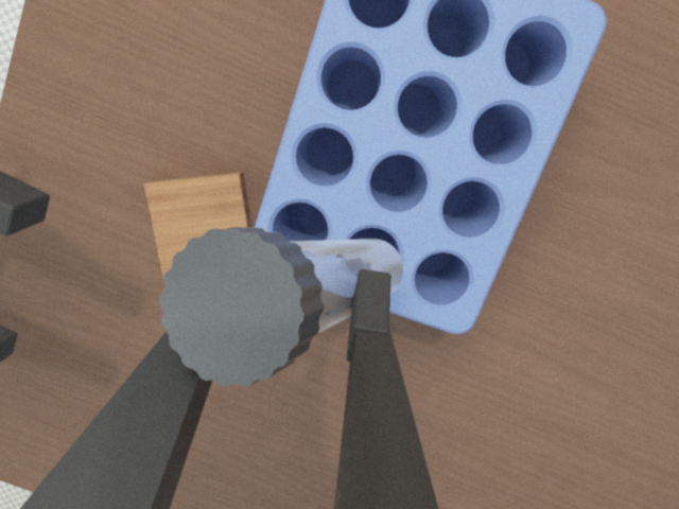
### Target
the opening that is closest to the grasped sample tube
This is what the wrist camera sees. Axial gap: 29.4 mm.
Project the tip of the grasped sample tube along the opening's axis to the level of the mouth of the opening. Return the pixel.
(372, 253)

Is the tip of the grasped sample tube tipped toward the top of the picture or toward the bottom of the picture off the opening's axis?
down

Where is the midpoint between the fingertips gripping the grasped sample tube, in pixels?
(302, 278)

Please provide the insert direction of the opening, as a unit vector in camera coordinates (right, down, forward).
[0.02, -0.25, 0.97]

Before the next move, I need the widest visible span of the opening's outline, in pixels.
56 px

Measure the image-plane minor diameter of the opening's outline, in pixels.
54 px

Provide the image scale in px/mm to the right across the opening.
2.0

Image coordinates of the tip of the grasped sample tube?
(373, 269)

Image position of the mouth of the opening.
(371, 255)

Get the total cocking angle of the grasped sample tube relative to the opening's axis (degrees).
20 deg
